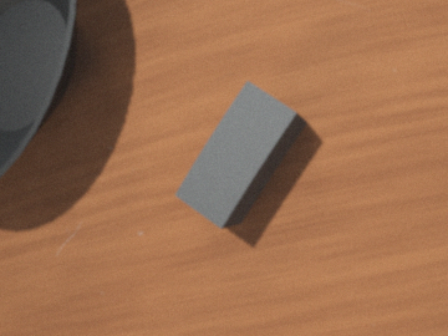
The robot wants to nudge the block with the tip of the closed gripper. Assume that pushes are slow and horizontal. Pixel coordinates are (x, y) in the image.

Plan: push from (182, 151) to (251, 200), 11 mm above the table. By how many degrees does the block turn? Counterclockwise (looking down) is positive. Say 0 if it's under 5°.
55
